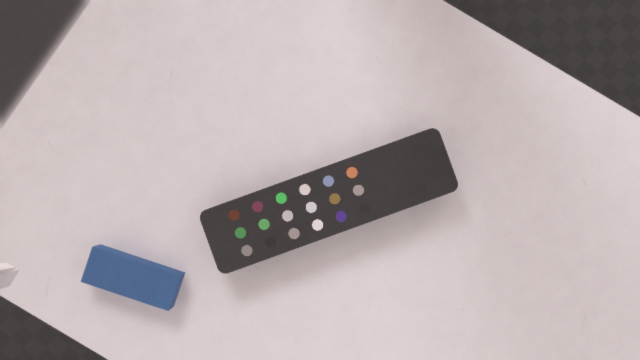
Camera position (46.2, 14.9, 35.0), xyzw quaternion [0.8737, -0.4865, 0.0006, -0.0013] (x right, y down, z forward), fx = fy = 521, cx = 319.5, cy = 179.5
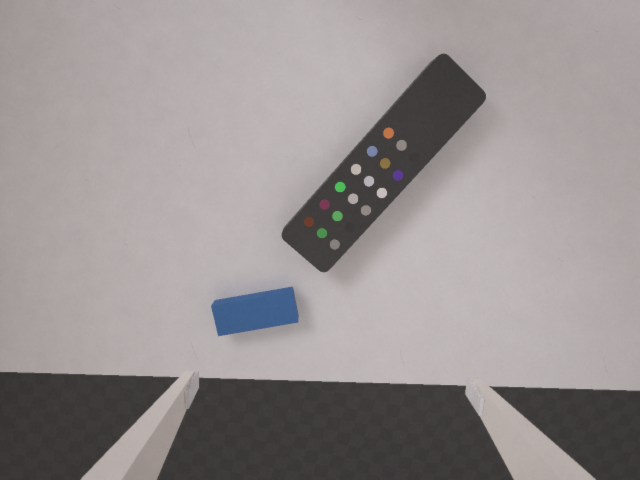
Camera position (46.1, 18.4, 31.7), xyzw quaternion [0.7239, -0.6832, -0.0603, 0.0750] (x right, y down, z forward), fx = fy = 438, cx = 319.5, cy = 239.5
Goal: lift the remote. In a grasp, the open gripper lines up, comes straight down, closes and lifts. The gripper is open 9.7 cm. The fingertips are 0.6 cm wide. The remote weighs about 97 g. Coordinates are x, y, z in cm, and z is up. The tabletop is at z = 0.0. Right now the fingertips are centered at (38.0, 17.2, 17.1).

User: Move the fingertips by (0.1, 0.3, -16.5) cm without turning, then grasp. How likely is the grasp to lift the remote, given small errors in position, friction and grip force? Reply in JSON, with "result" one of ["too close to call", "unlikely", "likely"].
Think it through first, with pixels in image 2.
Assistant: Open fingertips: (252, 264) and (384, 268)
Their height above the table: 0.6 cm
Way in: clear.
The fingers overlap it by 1.1 cm from their tips.
They meet a corner or a slope.
That's too steep for friction to hold.
Answer: {"result": "unlikely"}
